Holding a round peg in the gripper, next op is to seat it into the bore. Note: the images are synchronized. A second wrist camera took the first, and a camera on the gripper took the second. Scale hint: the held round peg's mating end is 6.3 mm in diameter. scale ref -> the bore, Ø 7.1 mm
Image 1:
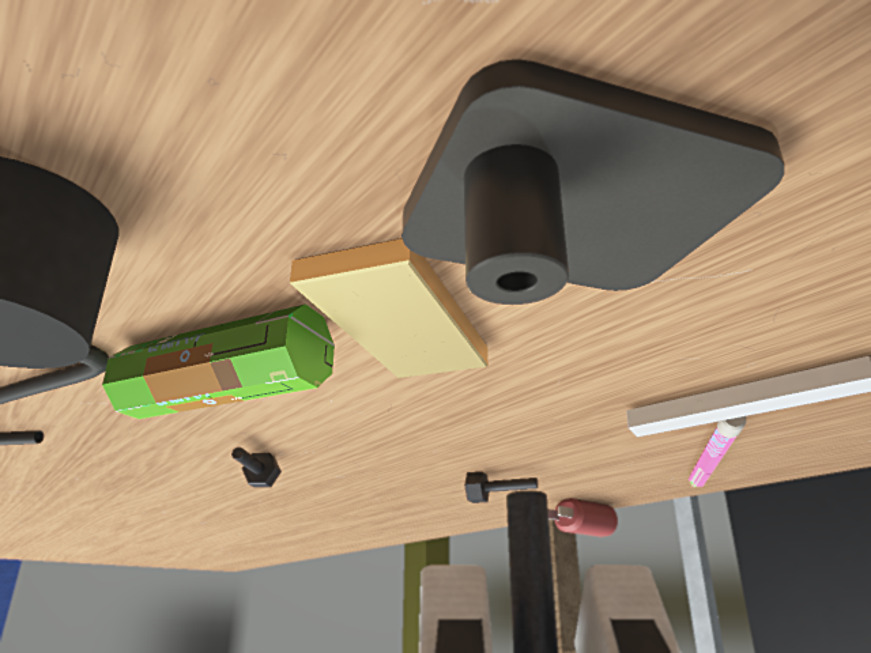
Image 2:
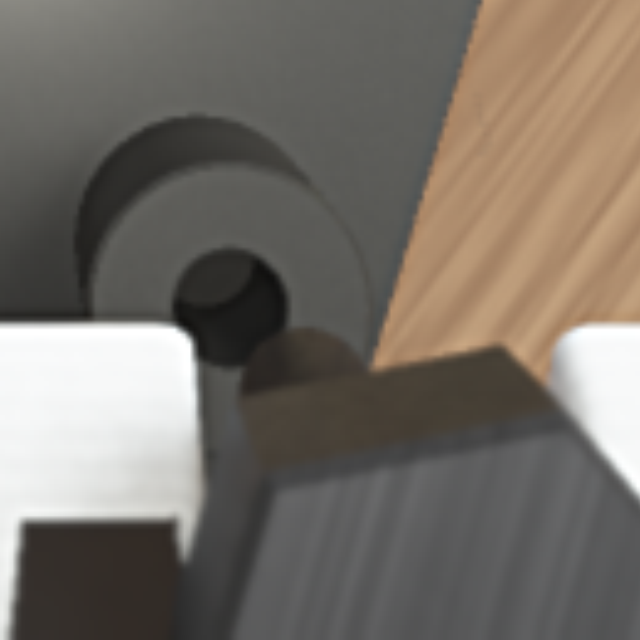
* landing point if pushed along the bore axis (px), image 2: (229, 254)
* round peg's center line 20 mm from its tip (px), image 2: (370, 521)
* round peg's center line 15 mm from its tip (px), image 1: (532, 599)
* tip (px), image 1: (526, 493)

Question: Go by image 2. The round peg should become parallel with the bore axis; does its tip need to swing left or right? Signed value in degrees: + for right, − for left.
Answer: 0
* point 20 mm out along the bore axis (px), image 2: (267, 388)
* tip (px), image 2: (304, 395)

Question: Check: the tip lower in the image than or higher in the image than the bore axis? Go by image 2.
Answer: higher

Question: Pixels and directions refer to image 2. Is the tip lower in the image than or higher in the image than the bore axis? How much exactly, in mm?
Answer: 3 mm higher
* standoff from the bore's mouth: 36 mm
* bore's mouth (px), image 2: (230, 309)
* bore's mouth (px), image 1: (517, 282)
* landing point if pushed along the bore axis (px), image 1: (514, 291)
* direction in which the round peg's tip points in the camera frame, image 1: [0.00, -0.90, 0.43]
